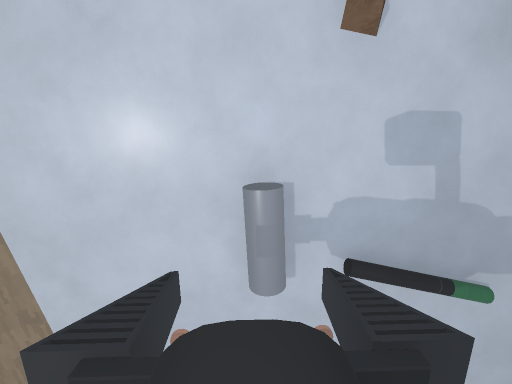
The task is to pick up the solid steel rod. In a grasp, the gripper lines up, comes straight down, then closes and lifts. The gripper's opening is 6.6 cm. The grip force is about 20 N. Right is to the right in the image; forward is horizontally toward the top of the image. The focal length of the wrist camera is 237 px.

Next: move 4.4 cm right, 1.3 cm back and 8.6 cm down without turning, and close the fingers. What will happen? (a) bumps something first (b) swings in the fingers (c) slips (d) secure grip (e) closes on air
a

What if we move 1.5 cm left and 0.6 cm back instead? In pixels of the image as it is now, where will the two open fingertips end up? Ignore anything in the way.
(148, 299) and (289, 295)

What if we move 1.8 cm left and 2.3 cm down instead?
(158, 261) and (277, 259)

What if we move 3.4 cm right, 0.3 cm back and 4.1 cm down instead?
(252, 250) and (355, 248)

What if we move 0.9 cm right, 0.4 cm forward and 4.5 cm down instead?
(213, 237) and (314, 235)
